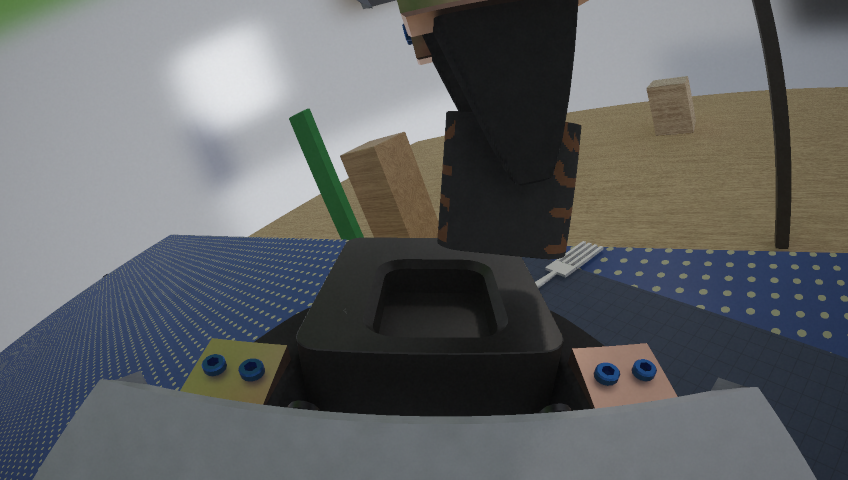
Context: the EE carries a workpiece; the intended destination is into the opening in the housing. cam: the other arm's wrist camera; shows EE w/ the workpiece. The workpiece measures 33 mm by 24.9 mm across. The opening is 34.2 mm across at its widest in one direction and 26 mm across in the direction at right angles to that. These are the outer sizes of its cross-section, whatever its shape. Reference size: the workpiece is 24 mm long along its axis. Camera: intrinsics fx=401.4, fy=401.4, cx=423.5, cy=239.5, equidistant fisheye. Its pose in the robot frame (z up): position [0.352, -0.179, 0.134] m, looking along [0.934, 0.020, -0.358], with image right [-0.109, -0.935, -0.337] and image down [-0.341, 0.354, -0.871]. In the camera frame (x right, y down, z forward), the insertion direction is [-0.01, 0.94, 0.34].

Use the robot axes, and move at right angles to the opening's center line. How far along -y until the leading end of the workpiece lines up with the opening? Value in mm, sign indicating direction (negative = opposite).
-13
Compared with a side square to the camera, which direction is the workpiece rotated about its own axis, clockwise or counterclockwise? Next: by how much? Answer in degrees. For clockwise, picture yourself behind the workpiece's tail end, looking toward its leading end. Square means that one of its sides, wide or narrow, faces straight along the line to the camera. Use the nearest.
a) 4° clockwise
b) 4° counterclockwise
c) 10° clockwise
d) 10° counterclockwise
b
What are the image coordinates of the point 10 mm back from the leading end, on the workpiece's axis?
x=504, y=187
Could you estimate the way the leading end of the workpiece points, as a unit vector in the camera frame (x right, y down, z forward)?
[-0.06, 0.96, 0.26]
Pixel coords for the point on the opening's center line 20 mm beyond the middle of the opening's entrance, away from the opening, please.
x=436, y=207
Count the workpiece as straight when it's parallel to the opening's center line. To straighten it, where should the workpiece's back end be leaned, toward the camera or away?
It should be leaned toward the camera.
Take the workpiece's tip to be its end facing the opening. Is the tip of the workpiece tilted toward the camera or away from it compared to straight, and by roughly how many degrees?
Toward the camera, 5°
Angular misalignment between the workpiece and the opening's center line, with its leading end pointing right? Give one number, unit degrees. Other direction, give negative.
-3
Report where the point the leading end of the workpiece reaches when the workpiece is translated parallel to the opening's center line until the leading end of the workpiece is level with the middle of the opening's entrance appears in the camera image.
x=494, y=292
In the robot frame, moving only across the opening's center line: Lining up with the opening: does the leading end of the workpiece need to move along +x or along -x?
+x
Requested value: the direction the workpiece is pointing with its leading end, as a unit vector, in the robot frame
[-0.07, 0.40, -0.91]
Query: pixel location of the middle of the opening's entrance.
x=435, y=291
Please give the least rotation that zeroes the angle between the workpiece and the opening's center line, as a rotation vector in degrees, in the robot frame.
[-4, -4, -1]
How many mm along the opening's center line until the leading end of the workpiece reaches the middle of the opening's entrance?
15 mm
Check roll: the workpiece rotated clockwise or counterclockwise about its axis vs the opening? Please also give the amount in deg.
7° clockwise
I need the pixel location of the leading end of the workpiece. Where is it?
x=499, y=233
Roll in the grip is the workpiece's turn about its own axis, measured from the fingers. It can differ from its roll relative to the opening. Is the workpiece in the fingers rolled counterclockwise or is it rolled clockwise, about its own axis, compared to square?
clockwise
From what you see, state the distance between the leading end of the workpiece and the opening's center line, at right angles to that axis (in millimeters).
14
